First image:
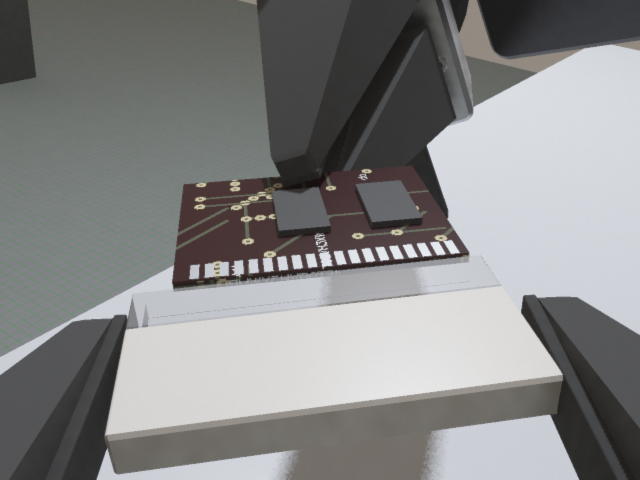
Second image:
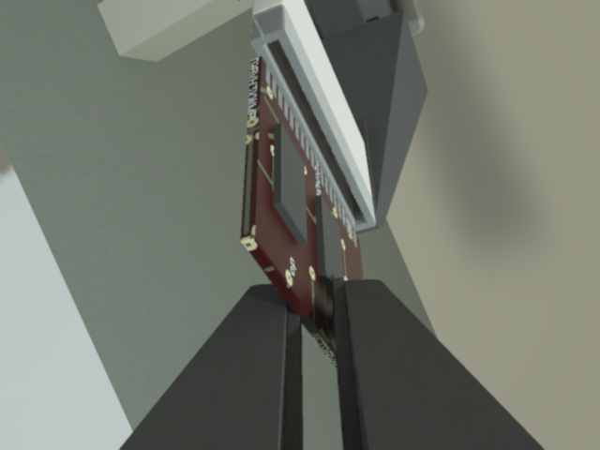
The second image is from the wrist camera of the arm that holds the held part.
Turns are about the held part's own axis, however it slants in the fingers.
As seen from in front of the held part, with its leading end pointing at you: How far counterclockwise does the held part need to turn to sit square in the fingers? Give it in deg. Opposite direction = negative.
+19.9
